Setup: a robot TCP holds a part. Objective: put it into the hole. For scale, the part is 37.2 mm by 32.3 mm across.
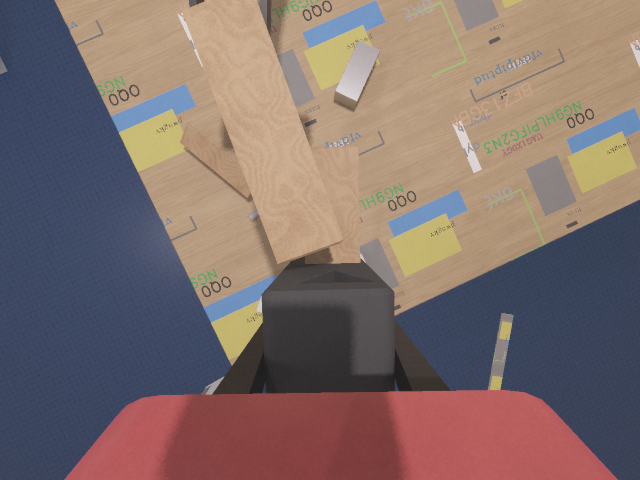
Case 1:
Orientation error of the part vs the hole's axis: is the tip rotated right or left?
Right
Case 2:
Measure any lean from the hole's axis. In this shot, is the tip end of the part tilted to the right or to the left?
It's tilted to the right.
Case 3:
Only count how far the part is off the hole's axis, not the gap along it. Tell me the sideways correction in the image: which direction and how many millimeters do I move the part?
Right, 11.8 mm
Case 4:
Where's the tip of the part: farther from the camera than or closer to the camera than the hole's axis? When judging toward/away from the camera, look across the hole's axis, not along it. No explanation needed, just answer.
Farther
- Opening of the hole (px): [335, 277]
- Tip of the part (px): [312, 251]
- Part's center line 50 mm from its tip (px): [281, 168]
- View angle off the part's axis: 85 degrees
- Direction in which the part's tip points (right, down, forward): [0.34, 0.94, 0.06]
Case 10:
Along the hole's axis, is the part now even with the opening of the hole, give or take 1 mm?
No
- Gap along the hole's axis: 11.1 mm
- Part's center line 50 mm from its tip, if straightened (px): [309, 162]
